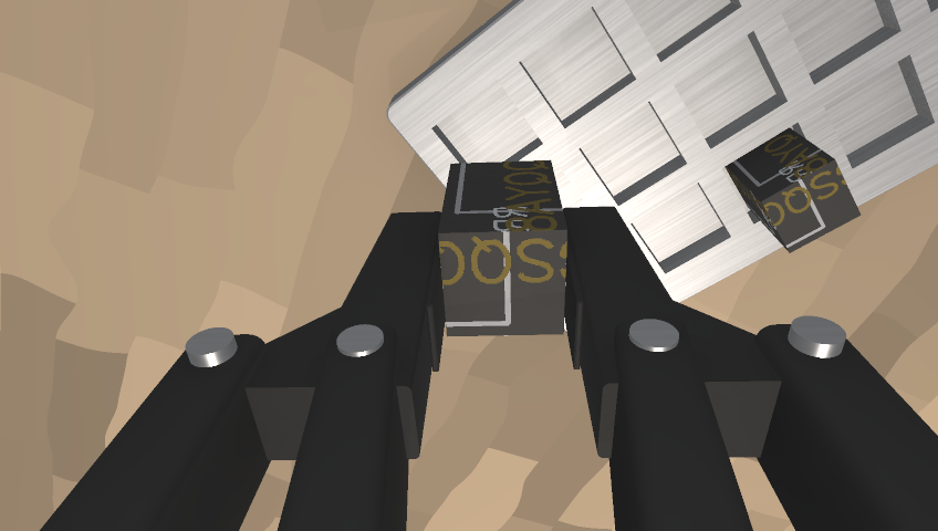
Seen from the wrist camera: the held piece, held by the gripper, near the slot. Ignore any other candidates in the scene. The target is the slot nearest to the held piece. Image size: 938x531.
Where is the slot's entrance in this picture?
(487, 136)

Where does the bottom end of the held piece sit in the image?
(501, 207)

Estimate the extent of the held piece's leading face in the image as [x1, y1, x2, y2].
[450, 159, 551, 251]

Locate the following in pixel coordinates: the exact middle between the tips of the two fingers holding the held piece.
(502, 238)

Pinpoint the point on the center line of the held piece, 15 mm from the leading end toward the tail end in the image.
(502, 249)

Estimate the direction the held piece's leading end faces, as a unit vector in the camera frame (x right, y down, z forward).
[0.04, -0.50, 0.86]

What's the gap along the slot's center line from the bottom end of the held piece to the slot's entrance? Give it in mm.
47.5 mm

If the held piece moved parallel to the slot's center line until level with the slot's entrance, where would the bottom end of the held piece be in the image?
(495, 122)

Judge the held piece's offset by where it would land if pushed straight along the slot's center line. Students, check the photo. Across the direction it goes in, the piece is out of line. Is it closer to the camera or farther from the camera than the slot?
Closer

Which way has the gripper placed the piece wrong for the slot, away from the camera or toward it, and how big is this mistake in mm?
Toward the camera, 3.2 mm.

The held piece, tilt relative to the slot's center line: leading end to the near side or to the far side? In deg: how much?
1° to the far side

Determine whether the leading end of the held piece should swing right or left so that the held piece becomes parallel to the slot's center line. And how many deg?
1° left

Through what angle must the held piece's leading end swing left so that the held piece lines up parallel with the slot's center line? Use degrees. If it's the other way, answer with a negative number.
1

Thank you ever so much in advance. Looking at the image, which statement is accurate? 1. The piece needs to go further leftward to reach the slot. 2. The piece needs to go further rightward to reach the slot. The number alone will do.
1

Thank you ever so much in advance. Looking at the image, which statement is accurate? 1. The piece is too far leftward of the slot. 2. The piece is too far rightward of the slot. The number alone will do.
2

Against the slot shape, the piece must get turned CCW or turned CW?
CCW

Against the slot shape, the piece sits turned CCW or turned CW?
CW
